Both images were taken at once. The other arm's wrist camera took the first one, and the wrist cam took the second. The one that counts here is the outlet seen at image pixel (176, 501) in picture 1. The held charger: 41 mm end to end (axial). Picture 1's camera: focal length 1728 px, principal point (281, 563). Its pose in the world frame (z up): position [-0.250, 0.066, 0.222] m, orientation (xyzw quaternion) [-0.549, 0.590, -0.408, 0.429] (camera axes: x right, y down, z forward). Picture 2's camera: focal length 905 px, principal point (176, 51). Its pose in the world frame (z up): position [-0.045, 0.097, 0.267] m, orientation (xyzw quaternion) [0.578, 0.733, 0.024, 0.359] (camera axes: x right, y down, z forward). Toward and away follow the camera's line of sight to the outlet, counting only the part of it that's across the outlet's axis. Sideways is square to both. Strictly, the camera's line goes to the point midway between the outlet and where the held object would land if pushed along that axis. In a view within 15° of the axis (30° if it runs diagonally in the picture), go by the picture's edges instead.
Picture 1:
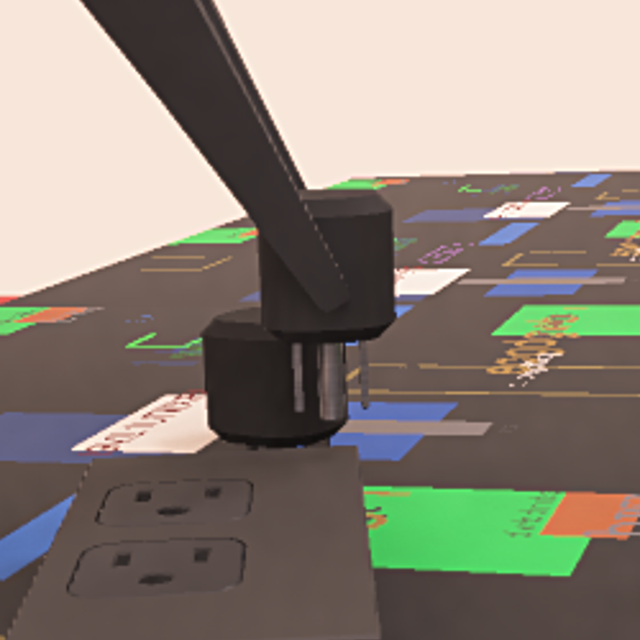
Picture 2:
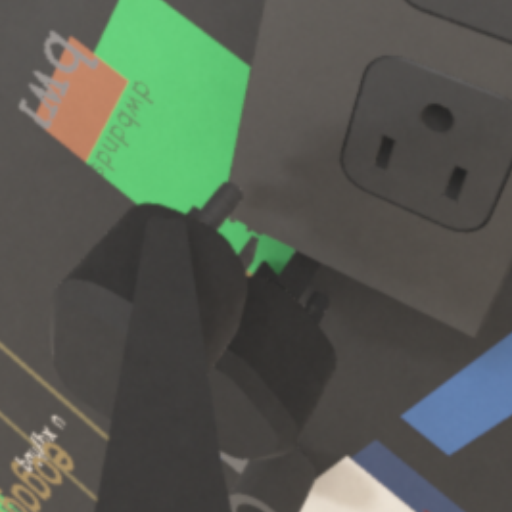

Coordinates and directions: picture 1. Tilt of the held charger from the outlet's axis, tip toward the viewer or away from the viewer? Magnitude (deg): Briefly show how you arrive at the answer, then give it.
If it were straight, the held charger would be seen about 77° from end-on
It's seen about 78° from end-on
Its back end leans 78 - 77 = 1° away from the viewer, so its tip points toward the viewer
Final answer: toward, 1°

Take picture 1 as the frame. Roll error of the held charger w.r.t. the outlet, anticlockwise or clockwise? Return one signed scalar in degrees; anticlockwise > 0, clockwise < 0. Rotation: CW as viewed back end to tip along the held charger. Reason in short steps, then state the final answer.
Across its tip, its midline runs from (295, 414) to (370, 411)
Matched to the outlet, that would run from (295, 414) to (369, 411)
So it's rolled about 0°
Final answer: 0

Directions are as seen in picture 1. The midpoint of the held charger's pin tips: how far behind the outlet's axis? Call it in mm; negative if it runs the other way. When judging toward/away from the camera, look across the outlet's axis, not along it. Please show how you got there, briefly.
Picture 1: tip at (332, 412), outlet at (176, 501)
Picture 2: tip at (228, 213), outlet at (426, 146)
Let g be the gap along the axis, d the offset away from picture 1's camera, and s the offset to the right in picture 1
s ≈ 29.9 mm
In picture 1 it looks 14.6 mm out along the axis: 0.97 g + 0.26 d - 0.01 s = 14.6
In picture 2 it looks 28.7 mm out along the axis: 0.6 g + 0.79 d + 0.13 s = 28.7
Solving: g = 8.7 mm, d = 24.8 mm
Final answer: 24.8
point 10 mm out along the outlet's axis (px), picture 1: (172, 447)
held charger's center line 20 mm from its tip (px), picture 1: (328, 308)
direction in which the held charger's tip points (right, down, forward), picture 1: [0.05, 0.96, 0.29]
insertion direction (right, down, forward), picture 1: [0.06, 0.95, 0.30]
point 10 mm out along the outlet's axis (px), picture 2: (408, 179)
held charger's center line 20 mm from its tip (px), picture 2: (173, 281)
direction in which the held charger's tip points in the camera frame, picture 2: [0.51, -0.46, 0.73]
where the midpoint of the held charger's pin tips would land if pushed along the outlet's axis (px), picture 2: (249, 186)
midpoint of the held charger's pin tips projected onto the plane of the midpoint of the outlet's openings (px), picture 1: (335, 458)
